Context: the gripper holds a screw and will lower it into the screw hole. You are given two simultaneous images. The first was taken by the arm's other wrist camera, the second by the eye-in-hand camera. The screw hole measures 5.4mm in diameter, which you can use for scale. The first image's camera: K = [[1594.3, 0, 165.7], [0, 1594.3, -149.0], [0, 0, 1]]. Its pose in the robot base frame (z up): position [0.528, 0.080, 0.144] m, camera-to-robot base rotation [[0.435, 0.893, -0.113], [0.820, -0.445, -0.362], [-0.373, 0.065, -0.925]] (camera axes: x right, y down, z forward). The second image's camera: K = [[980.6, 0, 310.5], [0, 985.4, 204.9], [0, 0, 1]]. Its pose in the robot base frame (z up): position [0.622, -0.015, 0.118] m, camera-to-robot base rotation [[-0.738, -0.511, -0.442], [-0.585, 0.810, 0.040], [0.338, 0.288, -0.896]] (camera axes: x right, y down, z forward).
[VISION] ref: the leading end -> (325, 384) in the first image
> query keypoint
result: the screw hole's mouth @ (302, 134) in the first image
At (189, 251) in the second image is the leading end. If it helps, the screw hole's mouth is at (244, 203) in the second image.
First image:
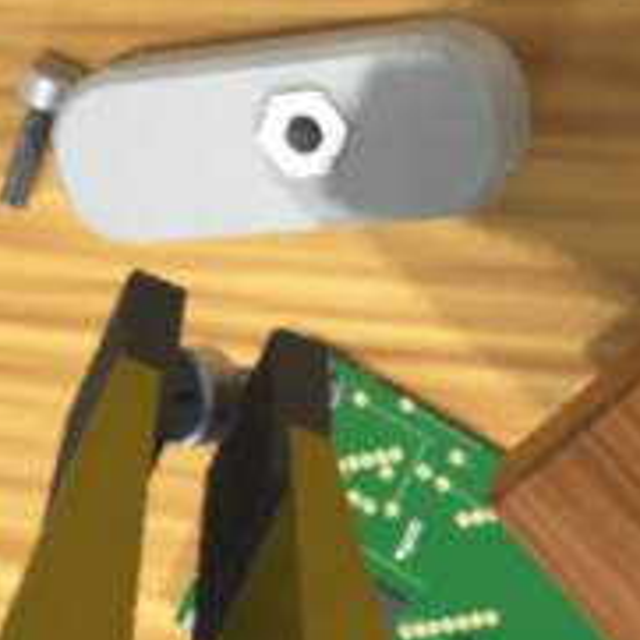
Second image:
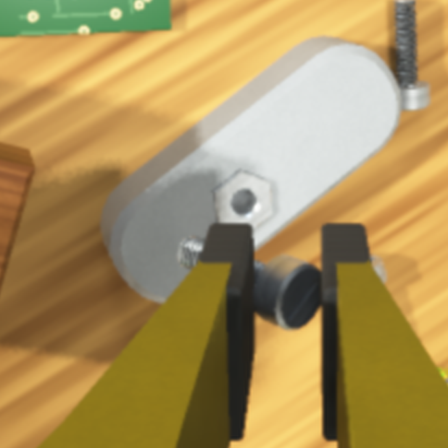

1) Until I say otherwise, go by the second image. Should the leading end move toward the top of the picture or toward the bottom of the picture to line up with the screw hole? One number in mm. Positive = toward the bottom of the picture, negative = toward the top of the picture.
8
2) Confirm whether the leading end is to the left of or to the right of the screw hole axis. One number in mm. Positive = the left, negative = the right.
21
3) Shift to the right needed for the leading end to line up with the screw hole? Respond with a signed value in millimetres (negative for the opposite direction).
21
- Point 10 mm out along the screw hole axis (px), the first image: (280, 152)
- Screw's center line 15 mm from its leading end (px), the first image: (229, 392)
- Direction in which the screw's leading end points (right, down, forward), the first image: [0.71, 0.18, 0.68]
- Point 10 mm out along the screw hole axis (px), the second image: (259, 218)
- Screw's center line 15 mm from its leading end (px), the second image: (260, 281)
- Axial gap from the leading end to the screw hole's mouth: 44 mm
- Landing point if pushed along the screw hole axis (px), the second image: (136, 174)
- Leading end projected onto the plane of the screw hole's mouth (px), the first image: (417, 261)
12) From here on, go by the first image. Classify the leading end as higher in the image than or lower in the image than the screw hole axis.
Lower
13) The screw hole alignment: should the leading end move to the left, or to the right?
Left
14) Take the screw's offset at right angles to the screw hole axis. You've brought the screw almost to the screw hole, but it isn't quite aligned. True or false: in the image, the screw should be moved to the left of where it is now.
True
